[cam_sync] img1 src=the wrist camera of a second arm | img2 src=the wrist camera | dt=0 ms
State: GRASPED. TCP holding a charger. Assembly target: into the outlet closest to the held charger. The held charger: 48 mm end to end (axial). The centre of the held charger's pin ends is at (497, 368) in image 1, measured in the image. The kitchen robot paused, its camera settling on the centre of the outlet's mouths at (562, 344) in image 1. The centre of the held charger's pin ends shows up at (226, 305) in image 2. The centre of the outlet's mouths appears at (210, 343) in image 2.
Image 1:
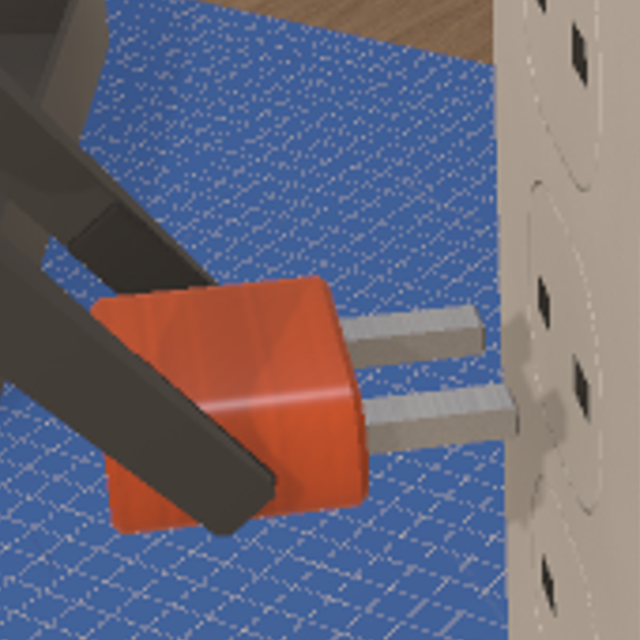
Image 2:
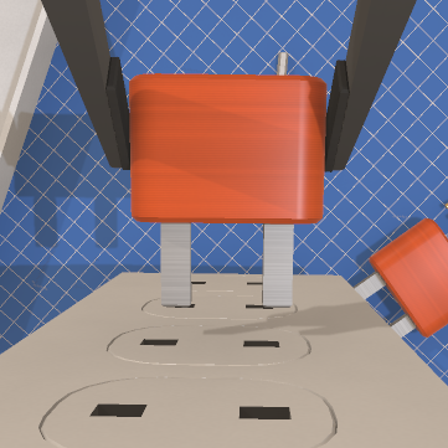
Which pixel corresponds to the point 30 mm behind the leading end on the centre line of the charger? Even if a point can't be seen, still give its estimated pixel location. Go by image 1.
(251, 396)
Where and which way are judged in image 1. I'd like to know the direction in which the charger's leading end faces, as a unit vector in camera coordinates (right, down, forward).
[0.98, -0.10, 0.19]
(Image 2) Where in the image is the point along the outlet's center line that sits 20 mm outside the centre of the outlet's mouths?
(210, 250)
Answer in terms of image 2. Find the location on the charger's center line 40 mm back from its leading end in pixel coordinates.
(228, 118)
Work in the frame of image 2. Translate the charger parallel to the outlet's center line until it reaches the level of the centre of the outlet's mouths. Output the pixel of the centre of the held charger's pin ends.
(226, 338)
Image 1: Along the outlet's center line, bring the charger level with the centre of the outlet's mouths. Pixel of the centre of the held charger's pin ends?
(556, 361)
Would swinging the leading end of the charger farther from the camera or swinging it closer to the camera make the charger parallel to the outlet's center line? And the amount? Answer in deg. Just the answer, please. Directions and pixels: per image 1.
0°
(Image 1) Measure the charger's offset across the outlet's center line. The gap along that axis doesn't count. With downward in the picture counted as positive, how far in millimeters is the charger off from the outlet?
+2 mm
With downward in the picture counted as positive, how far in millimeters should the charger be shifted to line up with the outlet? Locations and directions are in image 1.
-2 mm
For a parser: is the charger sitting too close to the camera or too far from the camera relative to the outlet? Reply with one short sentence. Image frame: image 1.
It is too far from the camera.
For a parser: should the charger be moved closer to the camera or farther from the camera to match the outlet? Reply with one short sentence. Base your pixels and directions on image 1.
It should be moved closer to the camera.
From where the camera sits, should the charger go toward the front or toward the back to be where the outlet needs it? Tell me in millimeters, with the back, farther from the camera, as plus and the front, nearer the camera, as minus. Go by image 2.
-4 mm
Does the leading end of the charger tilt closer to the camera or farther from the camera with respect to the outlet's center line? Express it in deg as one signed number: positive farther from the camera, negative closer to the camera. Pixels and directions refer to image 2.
0
